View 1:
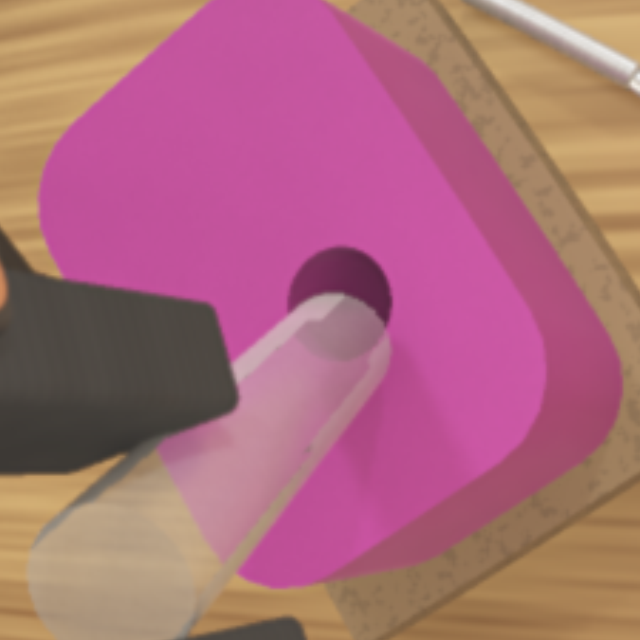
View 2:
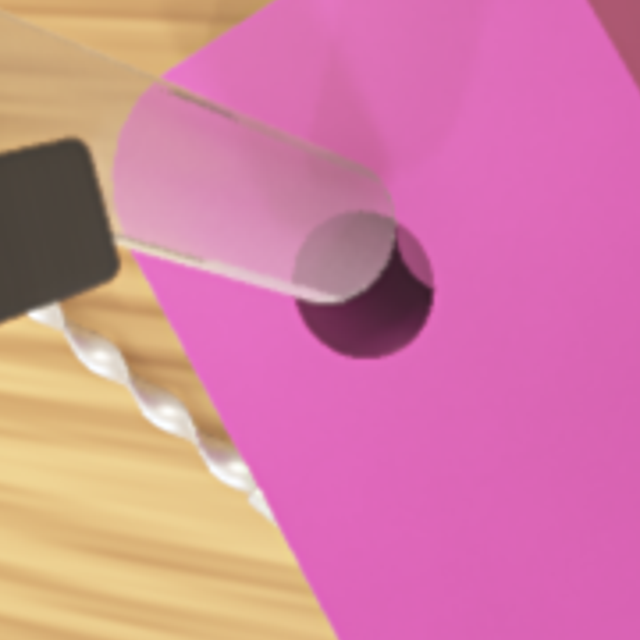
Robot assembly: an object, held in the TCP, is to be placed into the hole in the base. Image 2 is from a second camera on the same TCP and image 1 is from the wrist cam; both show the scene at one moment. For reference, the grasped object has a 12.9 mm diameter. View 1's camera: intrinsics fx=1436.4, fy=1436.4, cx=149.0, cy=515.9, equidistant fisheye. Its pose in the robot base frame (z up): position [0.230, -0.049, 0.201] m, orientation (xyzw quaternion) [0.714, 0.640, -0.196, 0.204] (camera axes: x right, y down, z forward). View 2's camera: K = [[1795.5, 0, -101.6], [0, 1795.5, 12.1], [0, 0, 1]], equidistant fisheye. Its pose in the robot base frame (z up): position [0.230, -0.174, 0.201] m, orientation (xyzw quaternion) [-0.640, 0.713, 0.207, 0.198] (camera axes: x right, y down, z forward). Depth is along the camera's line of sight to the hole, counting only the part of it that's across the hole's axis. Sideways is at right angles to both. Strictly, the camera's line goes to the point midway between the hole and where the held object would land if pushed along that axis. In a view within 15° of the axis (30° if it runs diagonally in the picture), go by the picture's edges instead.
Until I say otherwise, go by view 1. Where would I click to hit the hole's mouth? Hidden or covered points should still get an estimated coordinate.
(338, 303)

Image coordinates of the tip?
(337, 346)

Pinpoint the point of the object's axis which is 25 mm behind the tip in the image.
(282, 405)

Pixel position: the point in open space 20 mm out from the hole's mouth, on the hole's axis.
(258, 287)

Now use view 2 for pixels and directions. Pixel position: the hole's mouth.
(362, 285)

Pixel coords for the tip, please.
(336, 232)

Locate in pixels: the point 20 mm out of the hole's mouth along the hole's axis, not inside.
(284, 329)

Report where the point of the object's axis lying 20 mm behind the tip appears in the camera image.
(217, 189)

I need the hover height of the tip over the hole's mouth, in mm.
3.4

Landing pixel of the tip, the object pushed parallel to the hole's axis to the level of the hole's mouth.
(349, 226)

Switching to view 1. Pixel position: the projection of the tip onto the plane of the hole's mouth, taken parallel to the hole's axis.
(350, 348)

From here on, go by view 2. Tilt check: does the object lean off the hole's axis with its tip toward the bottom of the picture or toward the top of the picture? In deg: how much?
21° down

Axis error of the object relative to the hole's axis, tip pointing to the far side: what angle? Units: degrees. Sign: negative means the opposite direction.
-1

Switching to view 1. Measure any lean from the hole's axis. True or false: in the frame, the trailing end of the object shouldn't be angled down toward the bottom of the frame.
True

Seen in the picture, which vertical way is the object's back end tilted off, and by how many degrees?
Down, 15°
